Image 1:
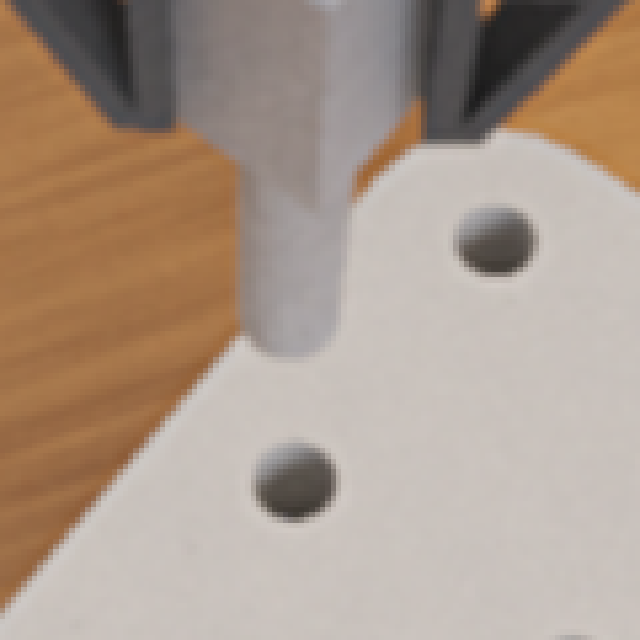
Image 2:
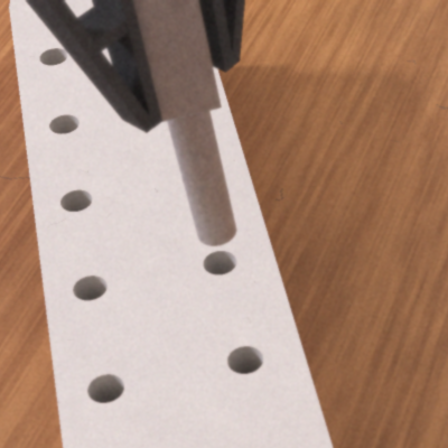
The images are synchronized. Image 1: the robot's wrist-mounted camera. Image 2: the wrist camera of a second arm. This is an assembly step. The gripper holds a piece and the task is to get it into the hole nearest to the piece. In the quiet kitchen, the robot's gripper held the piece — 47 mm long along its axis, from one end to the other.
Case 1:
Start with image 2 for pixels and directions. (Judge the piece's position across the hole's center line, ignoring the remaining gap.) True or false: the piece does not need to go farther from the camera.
True

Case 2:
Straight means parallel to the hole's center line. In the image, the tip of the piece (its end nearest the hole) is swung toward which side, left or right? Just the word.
right

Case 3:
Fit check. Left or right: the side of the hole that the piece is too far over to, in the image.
Left
